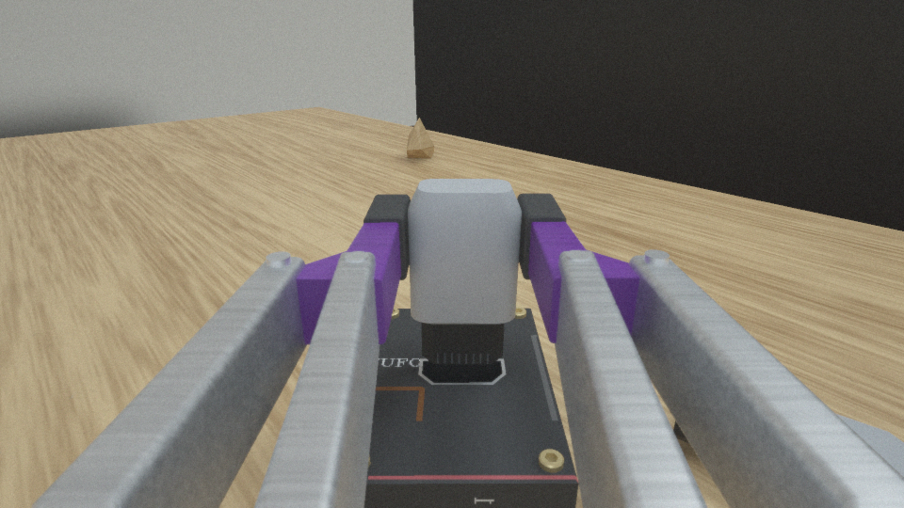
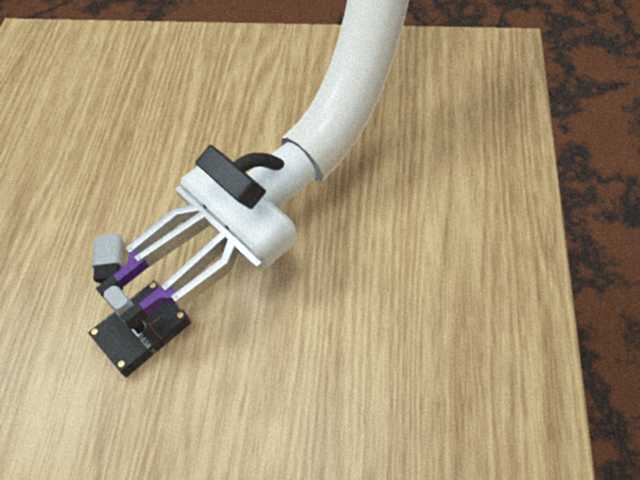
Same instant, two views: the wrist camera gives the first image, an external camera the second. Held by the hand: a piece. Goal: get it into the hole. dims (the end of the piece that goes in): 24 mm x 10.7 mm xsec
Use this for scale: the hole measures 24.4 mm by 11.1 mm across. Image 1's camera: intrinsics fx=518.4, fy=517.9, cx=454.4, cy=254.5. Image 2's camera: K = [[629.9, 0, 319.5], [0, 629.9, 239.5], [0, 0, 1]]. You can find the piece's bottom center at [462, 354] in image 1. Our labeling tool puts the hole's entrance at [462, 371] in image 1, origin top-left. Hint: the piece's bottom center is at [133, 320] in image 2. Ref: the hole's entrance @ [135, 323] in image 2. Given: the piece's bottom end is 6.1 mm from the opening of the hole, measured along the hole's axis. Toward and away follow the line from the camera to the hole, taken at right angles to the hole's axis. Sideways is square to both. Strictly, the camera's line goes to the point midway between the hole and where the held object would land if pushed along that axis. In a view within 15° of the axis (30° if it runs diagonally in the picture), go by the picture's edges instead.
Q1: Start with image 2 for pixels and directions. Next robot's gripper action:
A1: It's lined up and straight, so guide it straight in.
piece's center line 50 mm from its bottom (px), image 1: [464, 193]
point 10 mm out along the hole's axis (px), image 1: [462, 343]
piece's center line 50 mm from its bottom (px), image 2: [116, 298]
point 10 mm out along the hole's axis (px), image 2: [132, 319]
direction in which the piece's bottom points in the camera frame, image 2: [0.06, 0.52, 0.85]
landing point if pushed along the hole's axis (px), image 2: [135, 323]
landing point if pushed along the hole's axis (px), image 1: [462, 371]
